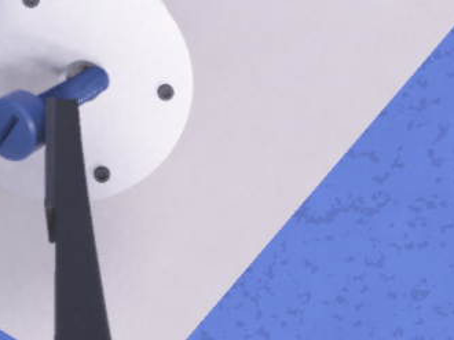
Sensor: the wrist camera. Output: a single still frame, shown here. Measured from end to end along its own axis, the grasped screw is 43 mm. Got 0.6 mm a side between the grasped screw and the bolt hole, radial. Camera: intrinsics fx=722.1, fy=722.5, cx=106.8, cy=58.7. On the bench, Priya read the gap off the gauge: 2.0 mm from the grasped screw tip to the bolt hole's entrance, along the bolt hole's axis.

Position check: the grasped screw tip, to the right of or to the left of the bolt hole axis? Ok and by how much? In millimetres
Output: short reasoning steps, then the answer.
Tip at (98, 78), bolt hole at (81, 81)
Gap along the axis ≈ 2.0 mm
Pushed straight in, it lands at (97, 76)
Its miss has a component of 16.2 px to the right
Scale that way ≈ 3.58 px/mm
Offset = 16.2 / 3.58 = 4.5 mm
=> right, 4.5 mm
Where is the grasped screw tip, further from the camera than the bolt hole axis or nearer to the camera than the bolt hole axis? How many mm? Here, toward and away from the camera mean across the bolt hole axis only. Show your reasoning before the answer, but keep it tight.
Tip at (98, 78), bolt hole at (81, 81)
Gap along the axis ≈ 2.0 mm
Pushed straight in, it lands at (97, 76)
Its miss has a component of 4.0 px nearer to the camera
Scale that way ≈ 3.42 px/mm
Offset = 4.0 / 3.42 = 1.2 mm
=> nearer, 1.2 mm
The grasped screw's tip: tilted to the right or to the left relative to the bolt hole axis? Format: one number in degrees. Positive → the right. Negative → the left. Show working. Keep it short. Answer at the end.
Tip at (98, 78)
30 mm back along its center line: (37, 113)
If it were straight, that would be at (101, 115)
The difference has a component of 64.8 px to the left
At about 4.19 px/mm, that's 64.8 / 4.19 = 15.5 mm
Its tail end leans asin(15.5 / 30) = 31° that way, so its tip points to the right
=> +31
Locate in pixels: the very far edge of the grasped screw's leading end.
(98, 91)
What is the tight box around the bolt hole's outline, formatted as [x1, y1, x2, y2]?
[65, 66, 98, 97]
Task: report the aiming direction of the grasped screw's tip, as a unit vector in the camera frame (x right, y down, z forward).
[0.48, -0.26, 0.84]
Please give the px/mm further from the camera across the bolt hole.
3.4
